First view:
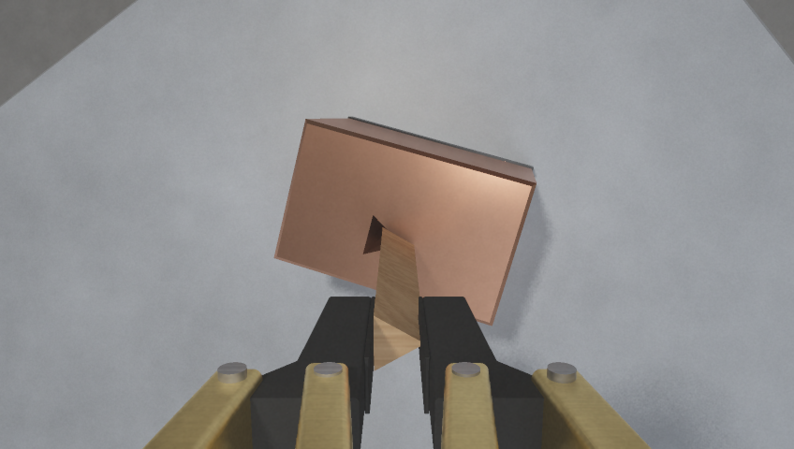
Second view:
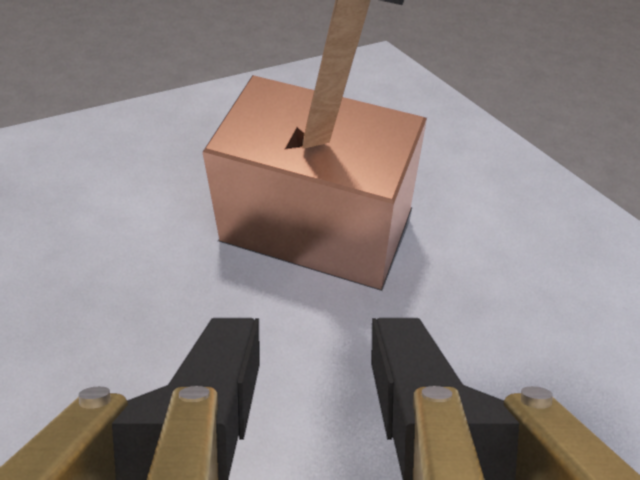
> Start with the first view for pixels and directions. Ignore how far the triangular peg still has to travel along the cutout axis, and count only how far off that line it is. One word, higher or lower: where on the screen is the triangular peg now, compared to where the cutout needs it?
lower
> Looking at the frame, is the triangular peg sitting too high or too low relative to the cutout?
Too low
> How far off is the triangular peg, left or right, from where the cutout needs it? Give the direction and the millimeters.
5.4 mm right
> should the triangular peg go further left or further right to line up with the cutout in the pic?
further left
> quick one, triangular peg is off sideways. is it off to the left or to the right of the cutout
to the right
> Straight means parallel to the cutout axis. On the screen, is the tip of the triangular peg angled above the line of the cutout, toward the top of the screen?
Yes
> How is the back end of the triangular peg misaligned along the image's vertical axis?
Tilted down
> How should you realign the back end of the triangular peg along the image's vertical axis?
Tilt it up
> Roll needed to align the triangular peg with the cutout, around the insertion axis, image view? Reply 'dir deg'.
cw 15
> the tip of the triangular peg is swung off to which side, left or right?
left
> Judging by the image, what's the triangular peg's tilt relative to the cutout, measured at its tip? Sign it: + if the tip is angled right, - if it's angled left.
-10°
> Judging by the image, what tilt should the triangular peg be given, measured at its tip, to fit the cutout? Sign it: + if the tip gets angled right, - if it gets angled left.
10°
